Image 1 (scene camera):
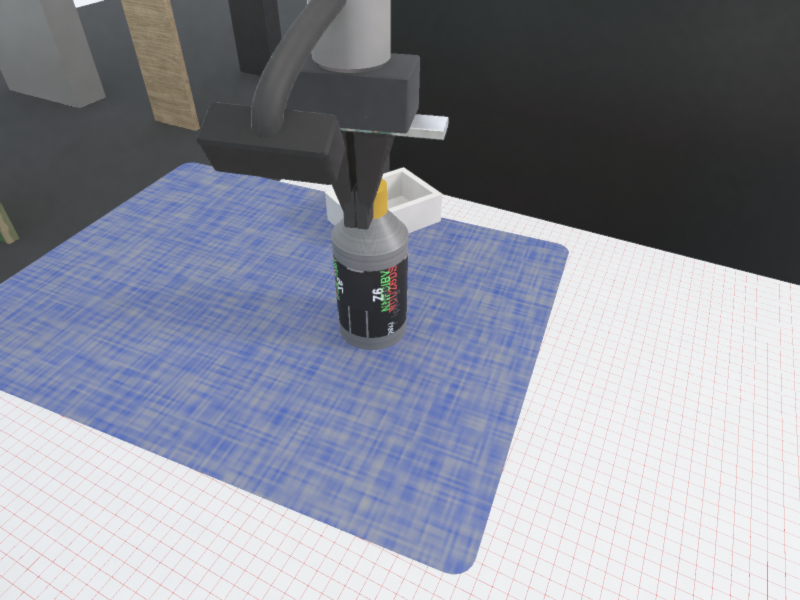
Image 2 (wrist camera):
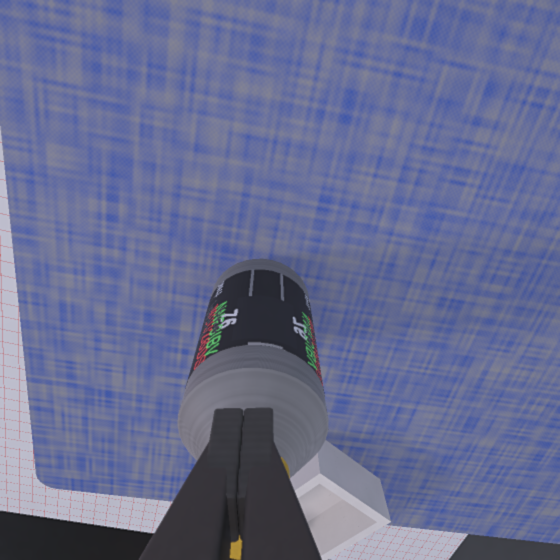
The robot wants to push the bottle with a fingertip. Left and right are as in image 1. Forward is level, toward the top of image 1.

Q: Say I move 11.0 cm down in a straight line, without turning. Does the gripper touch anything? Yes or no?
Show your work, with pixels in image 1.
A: Path of the gripper's tip: [359, 221] to [364, 332]
Height above the table: 13.2 cm to 2.2 cm
After 2.1 cm, a finger hits the bottle at [365, 238].
Answer: Yes
